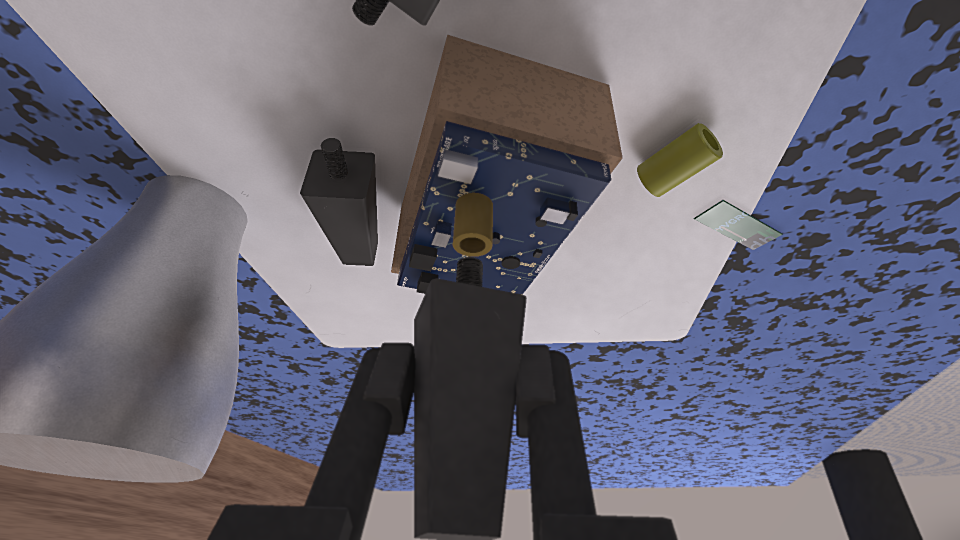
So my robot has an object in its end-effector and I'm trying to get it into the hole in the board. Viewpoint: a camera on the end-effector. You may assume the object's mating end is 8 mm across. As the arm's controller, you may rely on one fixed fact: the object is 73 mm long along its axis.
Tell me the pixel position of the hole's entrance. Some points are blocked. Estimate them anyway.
(472, 245)
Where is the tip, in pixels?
(470, 263)
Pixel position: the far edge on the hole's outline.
(472, 252)
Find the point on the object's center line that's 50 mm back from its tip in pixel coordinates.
(461, 432)
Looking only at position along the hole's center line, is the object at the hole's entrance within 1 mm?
No
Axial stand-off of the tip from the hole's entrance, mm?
10.2 mm
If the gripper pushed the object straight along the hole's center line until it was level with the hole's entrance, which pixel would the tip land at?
(471, 236)
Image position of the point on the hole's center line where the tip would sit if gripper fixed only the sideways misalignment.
(471, 271)
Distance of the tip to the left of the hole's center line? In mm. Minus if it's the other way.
0.4
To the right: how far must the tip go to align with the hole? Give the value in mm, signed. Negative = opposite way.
0.4
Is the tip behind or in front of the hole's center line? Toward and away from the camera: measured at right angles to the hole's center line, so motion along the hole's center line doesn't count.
In front
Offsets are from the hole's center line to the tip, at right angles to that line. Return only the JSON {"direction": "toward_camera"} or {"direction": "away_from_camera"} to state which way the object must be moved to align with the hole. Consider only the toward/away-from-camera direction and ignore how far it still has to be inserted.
{"direction": "away_from_camera"}
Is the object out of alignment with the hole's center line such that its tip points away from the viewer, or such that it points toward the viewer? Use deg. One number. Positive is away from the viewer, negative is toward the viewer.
0
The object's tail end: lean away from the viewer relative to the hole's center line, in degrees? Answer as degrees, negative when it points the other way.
0
